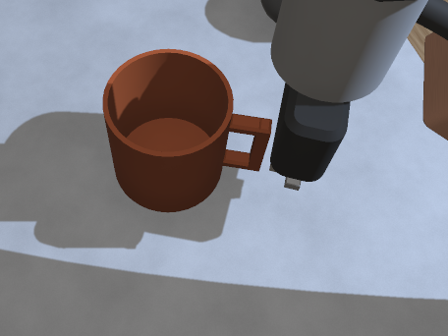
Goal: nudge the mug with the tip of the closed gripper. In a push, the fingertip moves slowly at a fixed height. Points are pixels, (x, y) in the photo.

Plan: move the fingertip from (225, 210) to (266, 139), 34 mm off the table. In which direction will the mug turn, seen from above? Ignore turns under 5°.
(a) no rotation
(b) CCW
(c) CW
b
